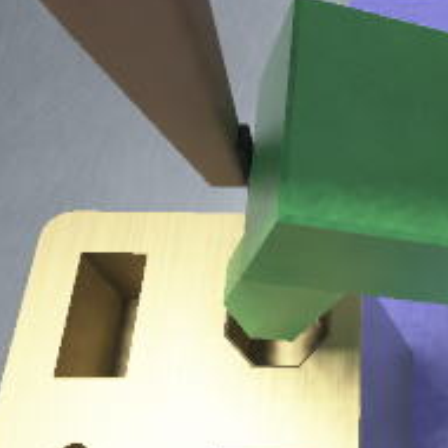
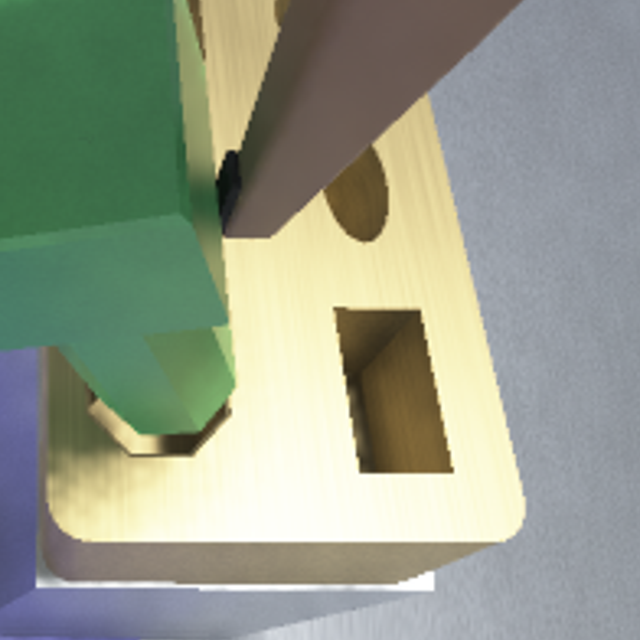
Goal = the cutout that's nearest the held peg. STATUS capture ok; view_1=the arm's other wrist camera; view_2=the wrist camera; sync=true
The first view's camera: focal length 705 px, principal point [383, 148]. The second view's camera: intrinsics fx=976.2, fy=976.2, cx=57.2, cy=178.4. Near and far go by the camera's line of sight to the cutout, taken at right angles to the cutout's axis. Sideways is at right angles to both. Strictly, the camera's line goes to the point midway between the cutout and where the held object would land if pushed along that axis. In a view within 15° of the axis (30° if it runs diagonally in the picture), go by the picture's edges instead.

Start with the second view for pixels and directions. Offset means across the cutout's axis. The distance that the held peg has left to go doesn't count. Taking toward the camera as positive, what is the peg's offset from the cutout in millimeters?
2 mm
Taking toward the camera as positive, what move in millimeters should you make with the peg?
-2 mm
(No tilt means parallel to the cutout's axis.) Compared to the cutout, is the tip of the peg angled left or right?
Right.
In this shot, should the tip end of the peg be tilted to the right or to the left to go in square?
It should be tilted to the left.
